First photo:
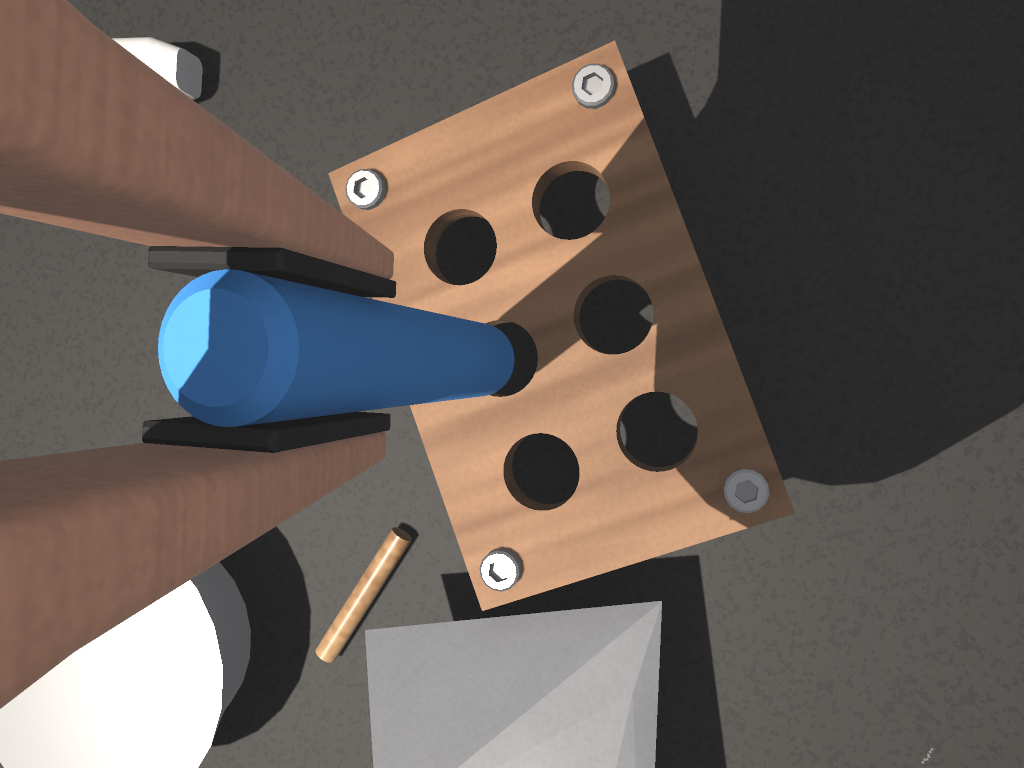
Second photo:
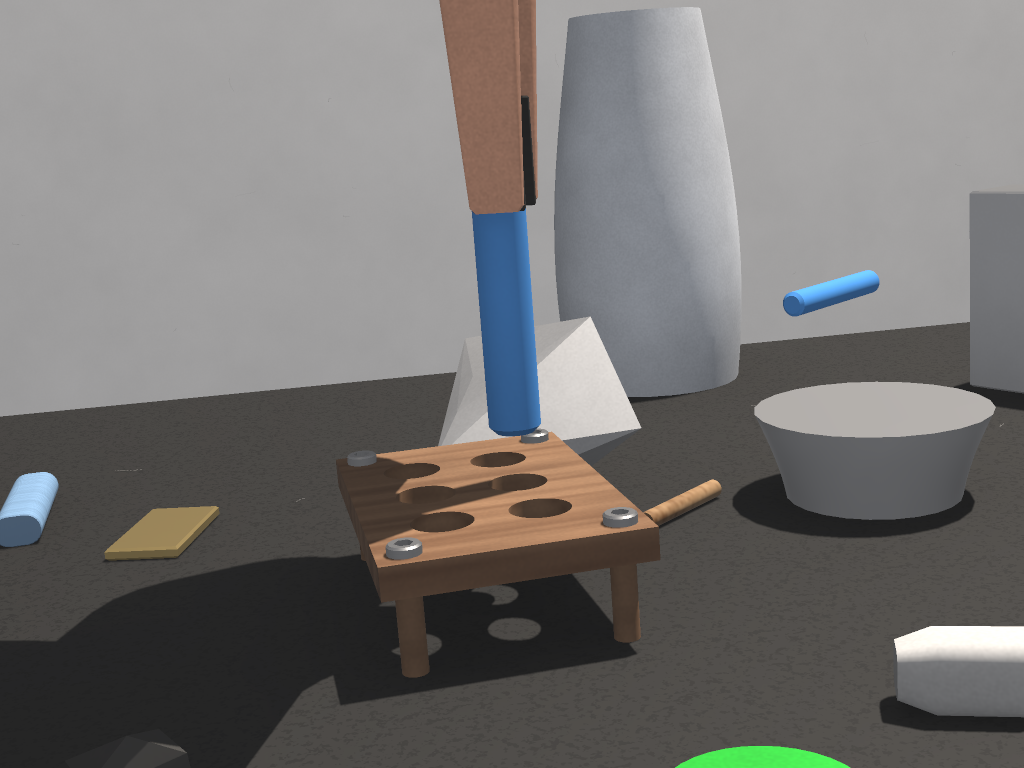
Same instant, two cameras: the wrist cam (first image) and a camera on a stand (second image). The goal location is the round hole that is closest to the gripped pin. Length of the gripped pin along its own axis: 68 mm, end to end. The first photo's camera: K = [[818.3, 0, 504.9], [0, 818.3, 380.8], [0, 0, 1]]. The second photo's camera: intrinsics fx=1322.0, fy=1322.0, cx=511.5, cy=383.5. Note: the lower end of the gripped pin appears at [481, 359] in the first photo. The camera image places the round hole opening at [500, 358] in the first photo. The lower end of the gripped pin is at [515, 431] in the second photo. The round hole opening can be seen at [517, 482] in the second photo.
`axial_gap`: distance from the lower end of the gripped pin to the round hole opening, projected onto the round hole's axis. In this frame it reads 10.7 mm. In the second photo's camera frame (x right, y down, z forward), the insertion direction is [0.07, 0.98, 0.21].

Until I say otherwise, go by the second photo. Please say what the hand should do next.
It's lined up and straight, so guide it straight in.
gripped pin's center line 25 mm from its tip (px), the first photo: [426, 357]
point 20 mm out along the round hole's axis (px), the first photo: [465, 356]
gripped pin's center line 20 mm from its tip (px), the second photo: [508, 335]
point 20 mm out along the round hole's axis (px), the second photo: [510, 387]
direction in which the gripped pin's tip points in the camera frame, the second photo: [0.07, 0.98, 0.21]
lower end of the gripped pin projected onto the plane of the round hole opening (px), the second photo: [519, 481]
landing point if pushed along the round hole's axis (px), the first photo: [498, 360]
